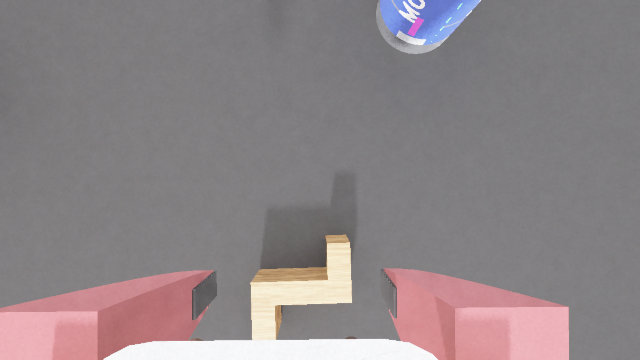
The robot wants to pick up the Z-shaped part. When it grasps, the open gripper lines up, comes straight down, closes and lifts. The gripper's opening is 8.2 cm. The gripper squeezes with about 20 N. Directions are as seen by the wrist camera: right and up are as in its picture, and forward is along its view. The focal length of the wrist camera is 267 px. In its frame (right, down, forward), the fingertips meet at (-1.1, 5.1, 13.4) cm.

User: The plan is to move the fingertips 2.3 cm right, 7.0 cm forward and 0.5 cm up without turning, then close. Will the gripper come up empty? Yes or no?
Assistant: No

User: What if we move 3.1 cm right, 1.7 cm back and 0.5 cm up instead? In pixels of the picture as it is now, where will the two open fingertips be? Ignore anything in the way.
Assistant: (272, 286) and (459, 284)

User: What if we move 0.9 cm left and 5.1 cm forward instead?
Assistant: (232, 254) and (351, 253)
